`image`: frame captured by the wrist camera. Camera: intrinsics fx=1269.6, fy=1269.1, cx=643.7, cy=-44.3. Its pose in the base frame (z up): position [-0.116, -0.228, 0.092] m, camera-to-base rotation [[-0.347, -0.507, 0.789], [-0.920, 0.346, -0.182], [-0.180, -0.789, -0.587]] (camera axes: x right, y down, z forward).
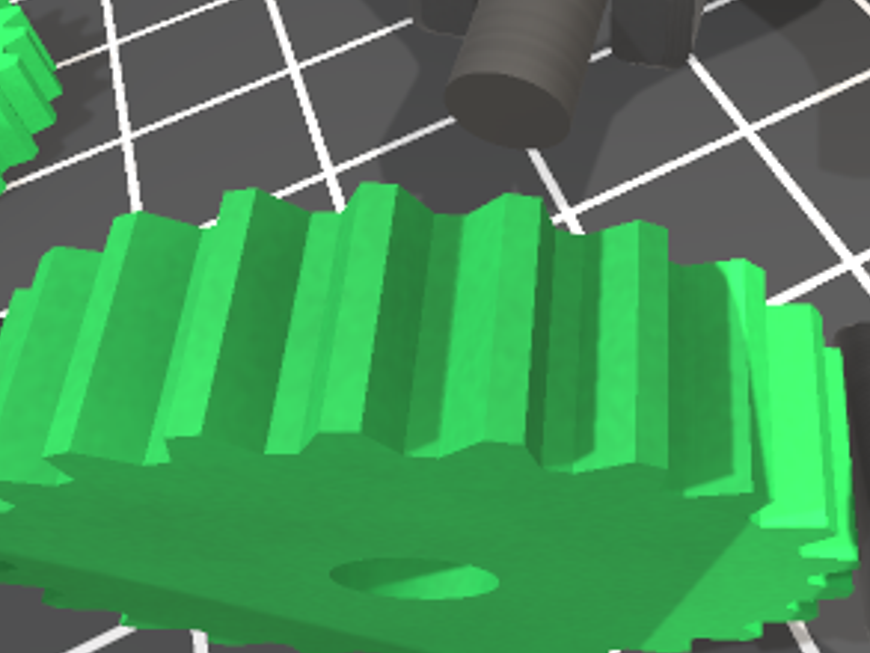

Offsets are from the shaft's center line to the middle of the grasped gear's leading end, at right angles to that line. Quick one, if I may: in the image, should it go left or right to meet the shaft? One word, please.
left
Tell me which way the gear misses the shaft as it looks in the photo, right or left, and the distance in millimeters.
Right, 1 millimeter
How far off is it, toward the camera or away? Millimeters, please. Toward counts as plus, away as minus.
-1 mm
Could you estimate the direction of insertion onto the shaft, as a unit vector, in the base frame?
[0.82, -0.55, 0.16]
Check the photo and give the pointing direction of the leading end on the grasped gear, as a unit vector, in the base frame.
[0.89, -0.40, 0.24]
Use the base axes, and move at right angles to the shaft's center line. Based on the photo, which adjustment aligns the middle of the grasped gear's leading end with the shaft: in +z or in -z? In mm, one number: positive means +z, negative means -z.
2
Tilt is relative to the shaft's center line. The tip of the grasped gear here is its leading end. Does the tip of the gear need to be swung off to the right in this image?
Yes.
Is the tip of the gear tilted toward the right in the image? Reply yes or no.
no
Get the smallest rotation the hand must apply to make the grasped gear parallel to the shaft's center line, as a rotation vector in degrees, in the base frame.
[4, 3, -10]
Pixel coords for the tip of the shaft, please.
(507, 112)
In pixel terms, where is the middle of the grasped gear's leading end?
(438, 378)
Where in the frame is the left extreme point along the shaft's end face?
(444, 92)
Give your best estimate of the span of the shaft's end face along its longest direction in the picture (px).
130
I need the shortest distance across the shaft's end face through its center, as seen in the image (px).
70
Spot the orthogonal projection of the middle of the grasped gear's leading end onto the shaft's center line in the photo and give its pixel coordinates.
(423, 365)
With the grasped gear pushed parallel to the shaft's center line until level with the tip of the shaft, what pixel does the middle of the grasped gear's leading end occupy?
(519, 126)
